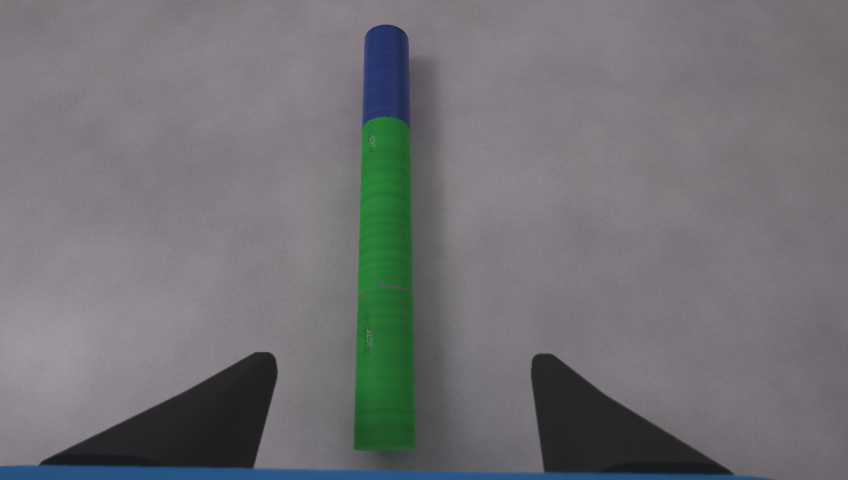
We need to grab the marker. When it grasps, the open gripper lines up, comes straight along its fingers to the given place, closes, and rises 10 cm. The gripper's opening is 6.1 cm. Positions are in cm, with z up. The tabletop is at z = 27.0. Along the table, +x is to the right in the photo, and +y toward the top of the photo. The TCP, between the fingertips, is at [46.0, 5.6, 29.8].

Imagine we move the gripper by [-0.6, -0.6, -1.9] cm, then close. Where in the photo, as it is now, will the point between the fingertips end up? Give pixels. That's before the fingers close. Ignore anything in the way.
[383, 405]

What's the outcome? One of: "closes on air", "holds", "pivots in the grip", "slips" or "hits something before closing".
holds

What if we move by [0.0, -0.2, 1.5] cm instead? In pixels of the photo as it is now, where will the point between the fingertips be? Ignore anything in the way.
[398, 360]

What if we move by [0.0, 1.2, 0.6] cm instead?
[402, 310]

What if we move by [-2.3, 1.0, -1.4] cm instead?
[322, 341]

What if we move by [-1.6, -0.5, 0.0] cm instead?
[333, 389]

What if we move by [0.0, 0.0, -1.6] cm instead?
[407, 378]
